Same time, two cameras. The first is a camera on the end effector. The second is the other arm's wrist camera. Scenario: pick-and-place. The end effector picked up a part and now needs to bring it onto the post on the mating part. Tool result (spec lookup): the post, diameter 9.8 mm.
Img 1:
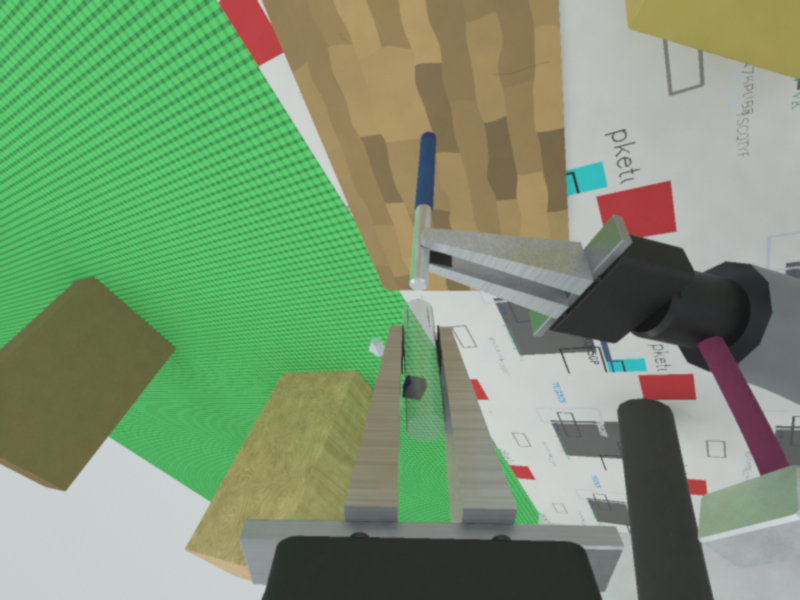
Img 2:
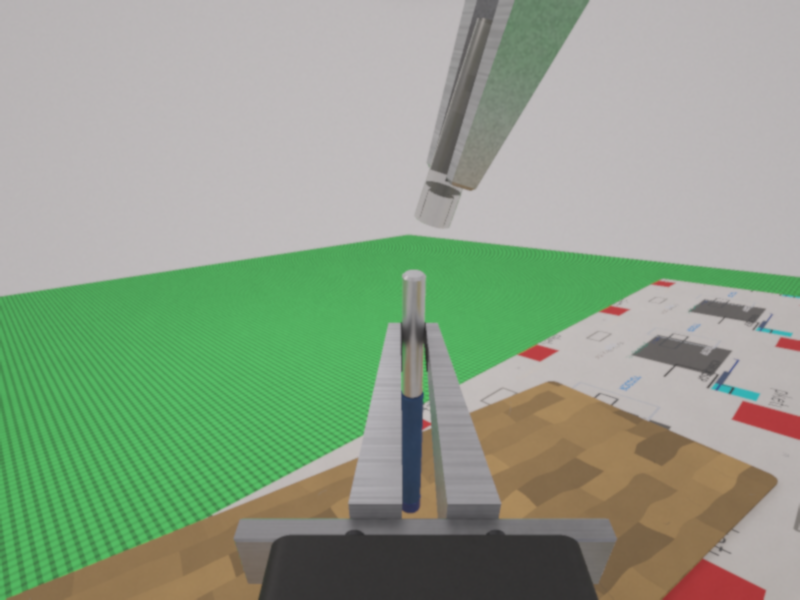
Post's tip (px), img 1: (418, 286)
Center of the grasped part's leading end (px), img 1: (417, 311)
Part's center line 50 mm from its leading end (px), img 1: (423, 388)
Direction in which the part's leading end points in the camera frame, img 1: [-0.01, -0.57, 0.82]
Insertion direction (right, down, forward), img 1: [0.08, -0.76, 0.64]
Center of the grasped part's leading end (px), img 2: (431, 221)
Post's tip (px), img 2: (414, 273)
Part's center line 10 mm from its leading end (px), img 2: (440, 196)
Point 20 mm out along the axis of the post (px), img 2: (414, 227)
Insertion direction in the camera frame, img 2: [0.00, 0.89, 0.46]
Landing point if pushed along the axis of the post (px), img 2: (430, 272)
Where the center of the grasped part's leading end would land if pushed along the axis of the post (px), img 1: (419, 277)
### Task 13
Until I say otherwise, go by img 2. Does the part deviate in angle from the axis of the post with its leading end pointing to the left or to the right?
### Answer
Left
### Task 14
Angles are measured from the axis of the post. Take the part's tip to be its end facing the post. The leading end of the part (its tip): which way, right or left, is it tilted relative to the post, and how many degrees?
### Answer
Left, 16°
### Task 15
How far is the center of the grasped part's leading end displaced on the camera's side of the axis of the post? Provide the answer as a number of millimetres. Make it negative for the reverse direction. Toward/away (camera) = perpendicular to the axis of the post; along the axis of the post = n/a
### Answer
-2.0
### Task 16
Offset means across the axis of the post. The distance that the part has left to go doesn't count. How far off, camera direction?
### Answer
2.0 mm too far from the camera.
